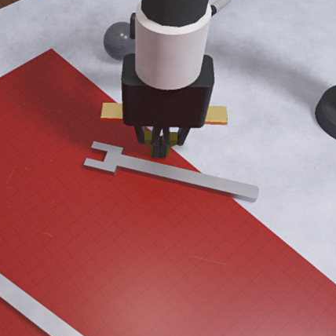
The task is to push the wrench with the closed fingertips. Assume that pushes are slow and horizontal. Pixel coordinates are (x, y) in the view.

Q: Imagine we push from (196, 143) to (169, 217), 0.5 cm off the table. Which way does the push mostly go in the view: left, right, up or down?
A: down

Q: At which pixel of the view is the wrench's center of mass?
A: (161, 172)

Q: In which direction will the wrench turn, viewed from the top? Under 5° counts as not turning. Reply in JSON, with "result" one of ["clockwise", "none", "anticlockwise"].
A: {"result": "clockwise"}
